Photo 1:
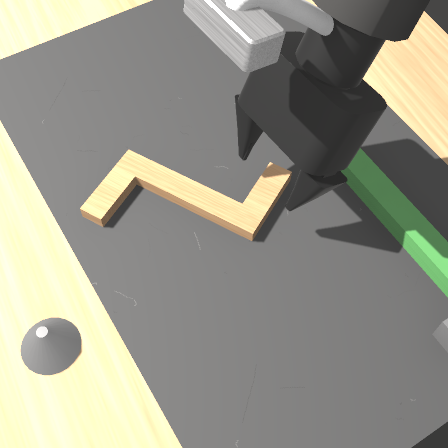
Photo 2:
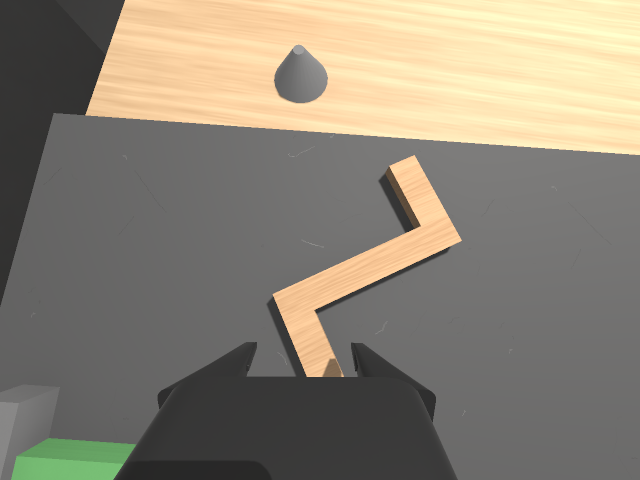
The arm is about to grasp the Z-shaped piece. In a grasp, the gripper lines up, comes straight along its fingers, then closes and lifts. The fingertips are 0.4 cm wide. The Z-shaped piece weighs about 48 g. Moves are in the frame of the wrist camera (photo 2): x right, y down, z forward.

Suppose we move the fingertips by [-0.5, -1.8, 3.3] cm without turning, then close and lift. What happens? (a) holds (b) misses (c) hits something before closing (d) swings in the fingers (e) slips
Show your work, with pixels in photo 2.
Open fingertips: [260, 302] and [339, 303]
Their height above the table: 0.9 cm
Way in: clear.
The fingers overlap it by 0.6 cm from their tips.
Width at the pads: 3.6 cm
Once gripped, the pads press on it about 25° from head-on.
Weight: about 48 g
Center of mass: [367, 267]
The pads can hold that.
Answer: a

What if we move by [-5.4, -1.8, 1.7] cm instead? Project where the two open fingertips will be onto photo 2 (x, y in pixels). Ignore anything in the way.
[184, 308] and [269, 308]

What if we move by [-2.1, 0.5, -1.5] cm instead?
[214, 362] and [317, 363]

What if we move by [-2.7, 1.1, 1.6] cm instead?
[223, 351] and [309, 352]

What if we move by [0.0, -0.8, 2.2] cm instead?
[264, 321] and [347, 321]

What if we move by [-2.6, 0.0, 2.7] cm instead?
[229, 329] and [310, 330]

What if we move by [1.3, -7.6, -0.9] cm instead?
[274, 222] and [374, 223]
